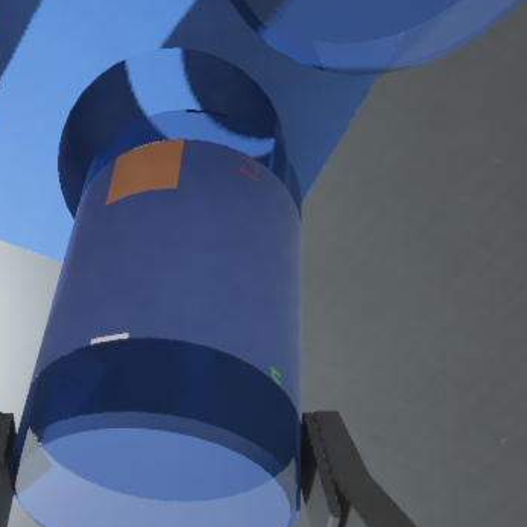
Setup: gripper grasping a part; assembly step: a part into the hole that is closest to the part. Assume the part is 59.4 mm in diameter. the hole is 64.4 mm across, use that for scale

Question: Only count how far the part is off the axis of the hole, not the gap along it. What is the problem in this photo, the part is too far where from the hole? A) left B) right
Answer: B

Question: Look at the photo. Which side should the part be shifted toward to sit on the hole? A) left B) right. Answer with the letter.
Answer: A

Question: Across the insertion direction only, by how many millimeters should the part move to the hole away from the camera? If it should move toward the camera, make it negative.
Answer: -4.5 mm

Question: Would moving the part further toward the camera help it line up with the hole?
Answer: Yes

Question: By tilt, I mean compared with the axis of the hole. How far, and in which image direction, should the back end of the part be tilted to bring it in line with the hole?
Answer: 6° to the right

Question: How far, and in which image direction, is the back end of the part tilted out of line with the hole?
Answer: 6° to the left

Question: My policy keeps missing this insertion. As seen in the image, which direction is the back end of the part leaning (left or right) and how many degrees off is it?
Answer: Left, 6 degrees

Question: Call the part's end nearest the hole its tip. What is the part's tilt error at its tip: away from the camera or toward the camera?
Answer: The tip is off by 10° toward the camera.

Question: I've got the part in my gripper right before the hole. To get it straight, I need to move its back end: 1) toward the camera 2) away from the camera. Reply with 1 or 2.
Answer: 1
